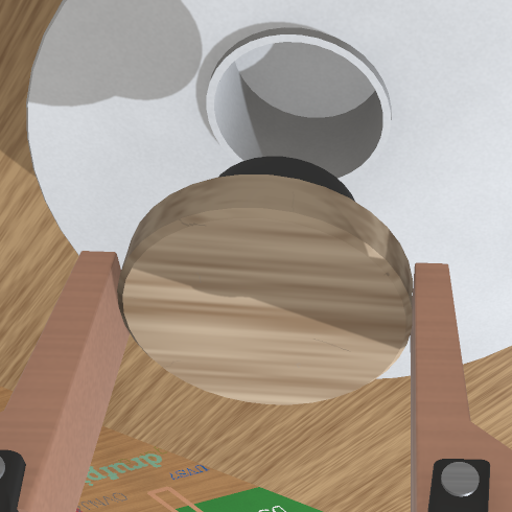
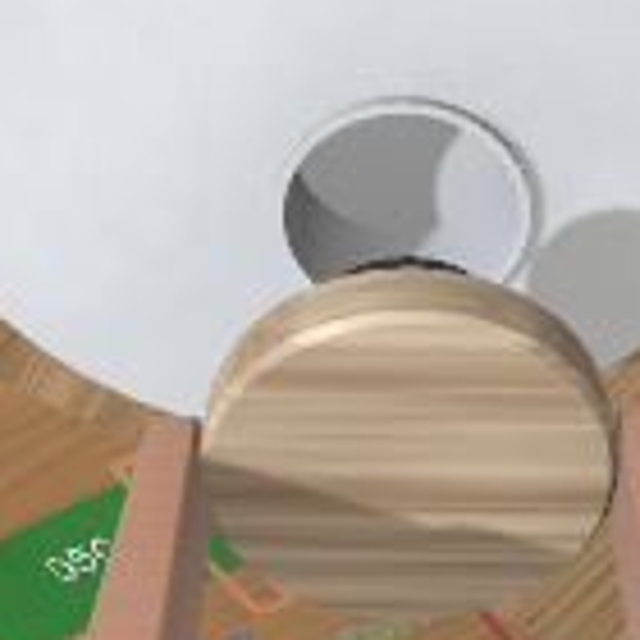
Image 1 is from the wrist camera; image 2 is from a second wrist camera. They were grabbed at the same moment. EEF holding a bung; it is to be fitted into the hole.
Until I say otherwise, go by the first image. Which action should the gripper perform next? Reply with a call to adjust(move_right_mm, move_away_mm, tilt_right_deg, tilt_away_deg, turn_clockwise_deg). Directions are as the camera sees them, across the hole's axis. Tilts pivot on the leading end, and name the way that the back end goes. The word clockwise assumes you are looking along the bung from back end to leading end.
adjust(0.1, 0.1, 0, 0, 0)
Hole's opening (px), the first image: (299, 117)
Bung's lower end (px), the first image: (283, 217)
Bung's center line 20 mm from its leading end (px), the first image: (270, 301)
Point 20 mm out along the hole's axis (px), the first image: (289, 182)
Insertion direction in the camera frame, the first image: [-0.02, -0.74, 0.67]
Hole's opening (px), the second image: (401, 219)
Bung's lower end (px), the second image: (406, 348)
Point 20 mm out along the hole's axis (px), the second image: (404, 301)
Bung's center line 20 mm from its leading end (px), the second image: (408, 460)
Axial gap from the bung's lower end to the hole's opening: 30 mm
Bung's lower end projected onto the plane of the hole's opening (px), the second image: (402, 219)
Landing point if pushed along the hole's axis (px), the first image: (299, 117)
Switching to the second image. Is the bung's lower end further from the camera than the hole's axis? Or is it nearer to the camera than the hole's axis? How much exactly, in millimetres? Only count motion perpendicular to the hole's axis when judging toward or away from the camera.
0 mm
